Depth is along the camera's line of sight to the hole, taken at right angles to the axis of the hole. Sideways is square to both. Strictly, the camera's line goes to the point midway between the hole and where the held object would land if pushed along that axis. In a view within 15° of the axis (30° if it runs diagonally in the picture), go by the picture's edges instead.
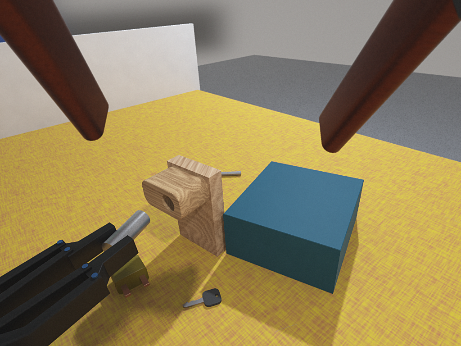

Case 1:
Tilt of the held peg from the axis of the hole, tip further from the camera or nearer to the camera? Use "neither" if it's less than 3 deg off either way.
further

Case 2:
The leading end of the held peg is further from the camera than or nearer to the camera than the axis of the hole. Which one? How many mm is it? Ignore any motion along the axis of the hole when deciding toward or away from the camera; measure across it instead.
Can't tell exactly from this view: probably between 4.0 mm nearer and 6.0 mm further. A closer look or another angle would help.

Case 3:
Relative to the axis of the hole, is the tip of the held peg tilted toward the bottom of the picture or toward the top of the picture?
up

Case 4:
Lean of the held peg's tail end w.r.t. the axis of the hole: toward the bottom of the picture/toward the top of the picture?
down
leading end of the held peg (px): (142, 217)
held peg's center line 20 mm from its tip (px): (130, 230)
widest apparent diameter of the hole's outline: 19 px
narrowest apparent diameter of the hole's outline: 9 px
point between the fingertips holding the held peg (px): (123, 237)
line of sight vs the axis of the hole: 62.7 deg
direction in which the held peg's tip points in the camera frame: [0.37, -0.49, 0.79]
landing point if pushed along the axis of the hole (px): (167, 202)
